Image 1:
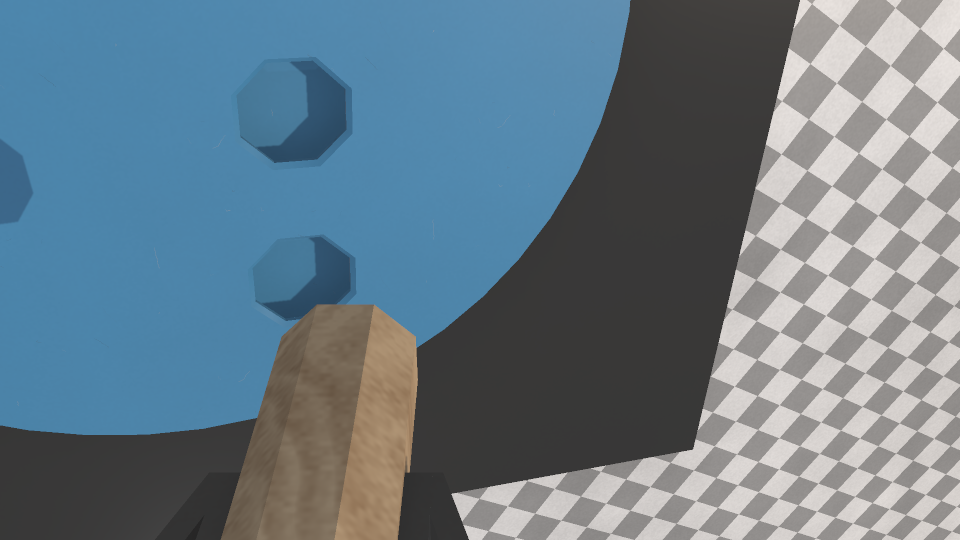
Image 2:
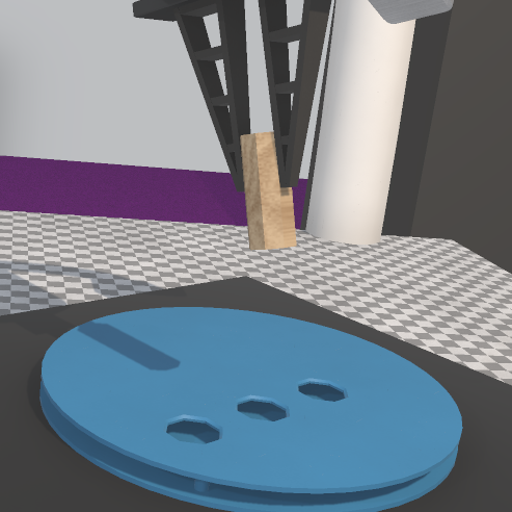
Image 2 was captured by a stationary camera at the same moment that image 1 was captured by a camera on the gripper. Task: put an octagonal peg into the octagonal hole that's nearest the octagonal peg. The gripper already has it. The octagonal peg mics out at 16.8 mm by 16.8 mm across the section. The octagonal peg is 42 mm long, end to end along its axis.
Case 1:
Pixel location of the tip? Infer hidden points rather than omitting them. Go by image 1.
(350, 358)
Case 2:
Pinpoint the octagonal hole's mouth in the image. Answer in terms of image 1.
(293, 115)
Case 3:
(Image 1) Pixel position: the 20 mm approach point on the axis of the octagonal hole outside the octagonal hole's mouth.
(309, 162)
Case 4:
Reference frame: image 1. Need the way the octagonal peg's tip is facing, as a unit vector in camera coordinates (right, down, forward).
[0.00, -0.54, 0.84]
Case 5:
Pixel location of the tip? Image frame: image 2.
(272, 247)
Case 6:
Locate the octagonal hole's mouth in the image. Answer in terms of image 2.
(262, 407)
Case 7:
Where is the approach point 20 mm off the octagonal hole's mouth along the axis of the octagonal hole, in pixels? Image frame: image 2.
(269, 360)
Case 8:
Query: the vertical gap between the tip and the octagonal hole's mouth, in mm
66 mm
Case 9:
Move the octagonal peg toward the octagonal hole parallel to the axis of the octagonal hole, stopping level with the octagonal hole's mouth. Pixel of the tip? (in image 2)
(249, 409)
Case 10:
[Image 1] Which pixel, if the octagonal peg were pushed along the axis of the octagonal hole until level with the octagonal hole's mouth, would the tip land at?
(288, 144)
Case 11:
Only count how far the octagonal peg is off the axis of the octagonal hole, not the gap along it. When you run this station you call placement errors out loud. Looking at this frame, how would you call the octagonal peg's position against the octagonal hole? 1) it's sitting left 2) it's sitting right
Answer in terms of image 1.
1
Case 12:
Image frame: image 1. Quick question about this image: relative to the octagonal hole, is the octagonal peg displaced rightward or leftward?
It's displaced leftward.
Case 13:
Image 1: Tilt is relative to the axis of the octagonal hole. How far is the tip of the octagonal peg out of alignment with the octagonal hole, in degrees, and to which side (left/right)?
16 degrees, right
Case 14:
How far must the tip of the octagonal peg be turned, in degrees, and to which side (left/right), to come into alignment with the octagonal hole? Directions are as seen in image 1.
16 degrees, left
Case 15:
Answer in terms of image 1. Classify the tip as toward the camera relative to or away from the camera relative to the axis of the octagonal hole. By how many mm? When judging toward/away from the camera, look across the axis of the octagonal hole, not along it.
away, 5 mm
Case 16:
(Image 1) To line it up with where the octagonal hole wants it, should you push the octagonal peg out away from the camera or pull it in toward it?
Pull in
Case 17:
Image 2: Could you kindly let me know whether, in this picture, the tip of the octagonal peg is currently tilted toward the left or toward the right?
The tip is tilted toward the right.
